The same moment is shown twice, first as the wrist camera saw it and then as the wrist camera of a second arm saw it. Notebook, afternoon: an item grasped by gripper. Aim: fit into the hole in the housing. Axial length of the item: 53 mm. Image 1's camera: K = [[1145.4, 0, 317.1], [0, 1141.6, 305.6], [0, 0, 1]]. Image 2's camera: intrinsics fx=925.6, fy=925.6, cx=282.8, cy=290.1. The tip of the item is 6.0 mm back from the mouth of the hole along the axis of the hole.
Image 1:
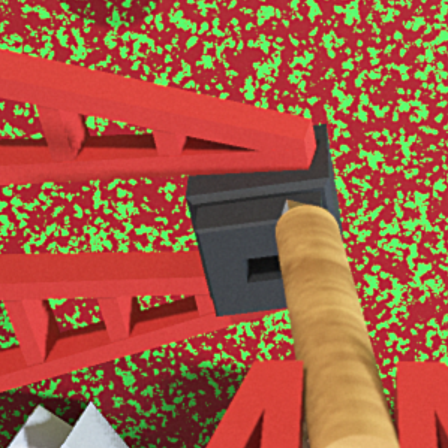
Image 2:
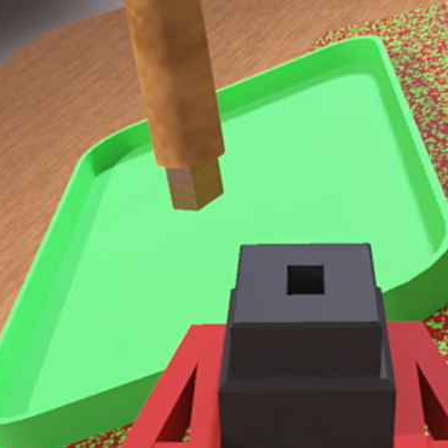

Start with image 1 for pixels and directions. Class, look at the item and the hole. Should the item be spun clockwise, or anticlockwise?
anticlockwise
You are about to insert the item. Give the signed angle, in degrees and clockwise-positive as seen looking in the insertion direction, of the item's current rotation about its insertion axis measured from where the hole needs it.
+26.1°
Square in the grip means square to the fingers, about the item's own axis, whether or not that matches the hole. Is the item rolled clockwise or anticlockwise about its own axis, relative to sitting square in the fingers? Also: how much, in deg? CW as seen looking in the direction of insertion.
Clockwise, 17.9 degrees
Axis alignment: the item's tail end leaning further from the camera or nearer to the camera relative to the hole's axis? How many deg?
Nearer, 7.3 degrees
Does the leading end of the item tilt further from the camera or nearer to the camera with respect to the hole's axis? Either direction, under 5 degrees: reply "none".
Further
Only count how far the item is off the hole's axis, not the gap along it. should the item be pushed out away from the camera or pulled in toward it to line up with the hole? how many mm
pushed out away from the camera, 12.5 mm
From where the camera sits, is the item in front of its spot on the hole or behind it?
in front
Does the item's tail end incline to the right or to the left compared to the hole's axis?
Right
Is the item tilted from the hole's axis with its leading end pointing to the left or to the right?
Left
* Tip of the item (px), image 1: [303, 215]
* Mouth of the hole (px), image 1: [267, 268]
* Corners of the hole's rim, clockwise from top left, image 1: [242, 259], [287, 253], [291, 277], [247, 283]
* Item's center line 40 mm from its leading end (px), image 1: [341, 385]
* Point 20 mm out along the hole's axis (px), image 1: [264, 359]
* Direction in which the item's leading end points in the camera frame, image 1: [-0.10, -0.49, 0.87]
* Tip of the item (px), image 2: [199, 201]
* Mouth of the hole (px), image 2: [305, 279]
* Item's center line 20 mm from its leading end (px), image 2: [165, 13]
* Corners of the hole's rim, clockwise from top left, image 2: [287, 265], [324, 264], [325, 294], [286, 295]
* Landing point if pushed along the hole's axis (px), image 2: [202, 250]
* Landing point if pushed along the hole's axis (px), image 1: [302, 191]
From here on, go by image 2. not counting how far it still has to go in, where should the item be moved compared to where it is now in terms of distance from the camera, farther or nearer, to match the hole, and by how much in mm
nearer, 7.5 mm
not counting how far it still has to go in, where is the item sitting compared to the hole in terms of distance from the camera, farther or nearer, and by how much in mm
farther, 7.5 mm
